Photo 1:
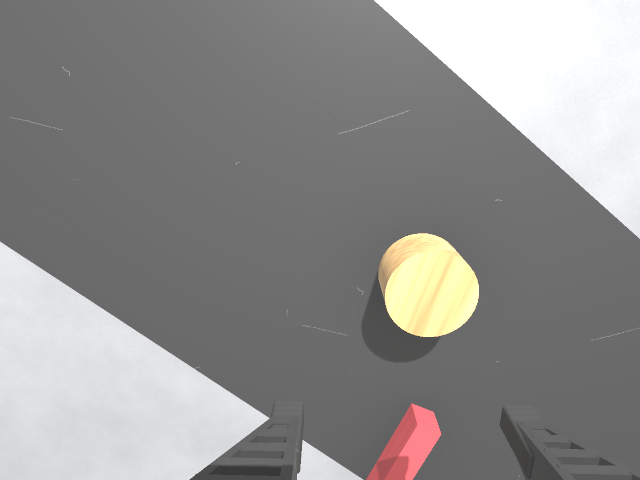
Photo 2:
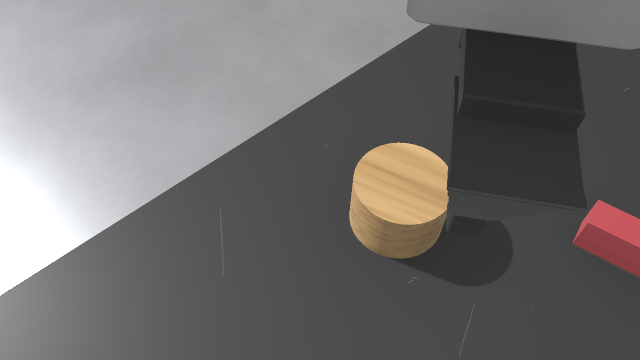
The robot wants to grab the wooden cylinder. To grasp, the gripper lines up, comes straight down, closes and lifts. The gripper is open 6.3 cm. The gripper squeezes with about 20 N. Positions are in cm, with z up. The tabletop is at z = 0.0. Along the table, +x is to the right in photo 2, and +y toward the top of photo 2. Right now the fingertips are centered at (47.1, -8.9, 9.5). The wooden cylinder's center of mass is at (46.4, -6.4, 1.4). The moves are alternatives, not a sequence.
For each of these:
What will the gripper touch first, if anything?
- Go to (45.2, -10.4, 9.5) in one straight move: Nothing
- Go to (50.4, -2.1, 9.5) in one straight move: Nothing
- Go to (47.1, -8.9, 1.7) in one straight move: The wooden cylinder
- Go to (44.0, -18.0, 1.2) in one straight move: Nothing
